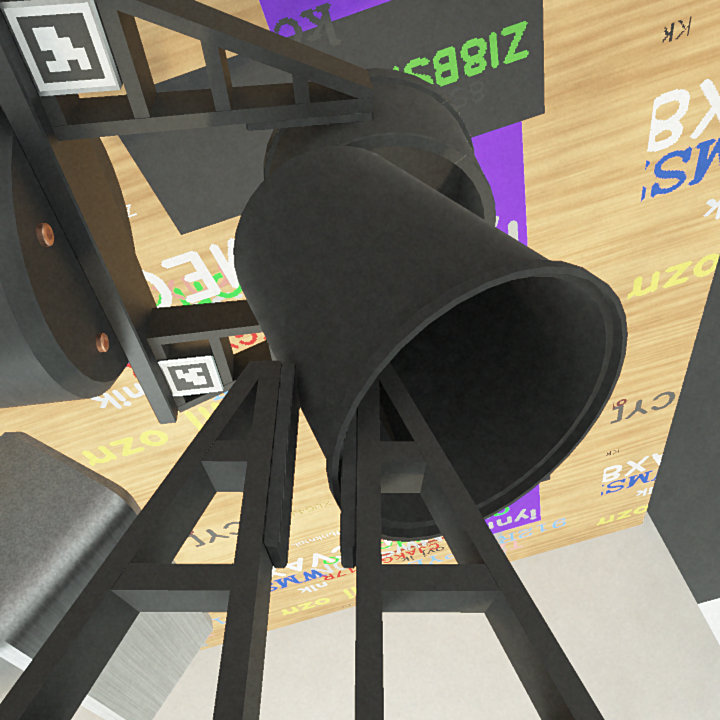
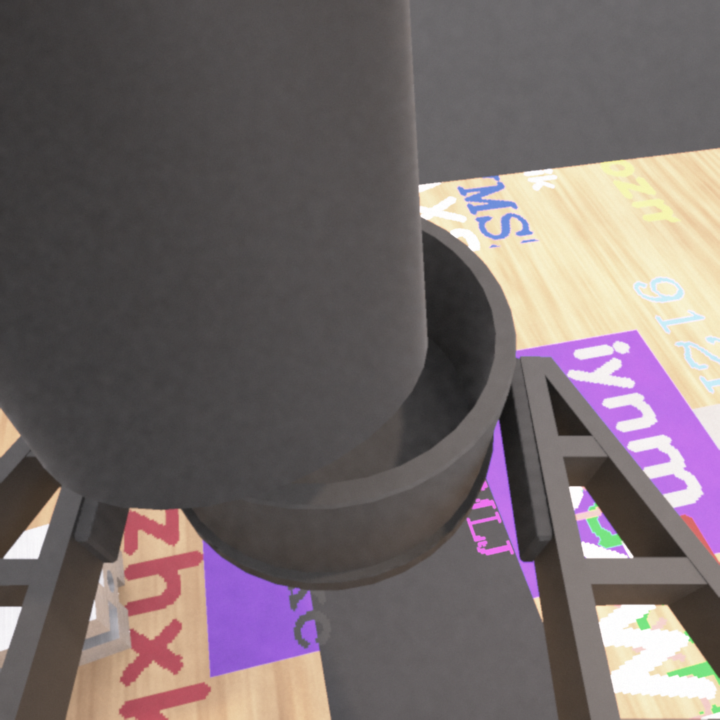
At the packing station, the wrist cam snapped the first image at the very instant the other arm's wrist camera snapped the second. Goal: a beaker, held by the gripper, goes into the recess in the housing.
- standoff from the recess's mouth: 11 mm
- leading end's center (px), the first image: (330, 245)
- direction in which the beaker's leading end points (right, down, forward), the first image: [-0.43, -0.56, 0.71]
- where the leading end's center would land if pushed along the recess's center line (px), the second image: (250, 406)
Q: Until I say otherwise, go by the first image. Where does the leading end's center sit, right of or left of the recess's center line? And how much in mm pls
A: 13 mm left
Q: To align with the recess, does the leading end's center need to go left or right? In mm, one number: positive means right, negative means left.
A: 13
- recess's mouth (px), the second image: (320, 321)
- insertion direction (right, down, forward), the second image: [-0.01, 0.59, 0.81]
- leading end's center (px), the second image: (235, 356)
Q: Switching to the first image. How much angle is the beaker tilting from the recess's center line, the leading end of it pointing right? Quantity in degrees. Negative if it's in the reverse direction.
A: -19
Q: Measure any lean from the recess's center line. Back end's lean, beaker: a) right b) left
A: a
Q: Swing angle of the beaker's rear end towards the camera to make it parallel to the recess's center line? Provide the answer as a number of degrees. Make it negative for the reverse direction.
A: -6
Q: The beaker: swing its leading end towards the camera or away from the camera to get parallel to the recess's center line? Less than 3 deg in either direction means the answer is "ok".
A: towards
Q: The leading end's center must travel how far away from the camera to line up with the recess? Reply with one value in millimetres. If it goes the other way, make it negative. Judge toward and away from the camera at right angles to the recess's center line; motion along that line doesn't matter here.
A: 11
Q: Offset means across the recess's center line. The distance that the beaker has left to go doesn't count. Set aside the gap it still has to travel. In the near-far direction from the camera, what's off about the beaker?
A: It's too near the camera.
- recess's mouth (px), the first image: (385, 240)
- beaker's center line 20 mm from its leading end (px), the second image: (180, 192)
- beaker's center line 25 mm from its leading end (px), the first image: (378, 298)
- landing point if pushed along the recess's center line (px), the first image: (326, 217)
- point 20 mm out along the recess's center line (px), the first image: (399, 292)
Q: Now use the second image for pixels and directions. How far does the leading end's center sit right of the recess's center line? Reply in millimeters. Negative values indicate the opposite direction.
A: -12
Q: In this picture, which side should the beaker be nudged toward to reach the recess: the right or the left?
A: It should be nudged toward the right.
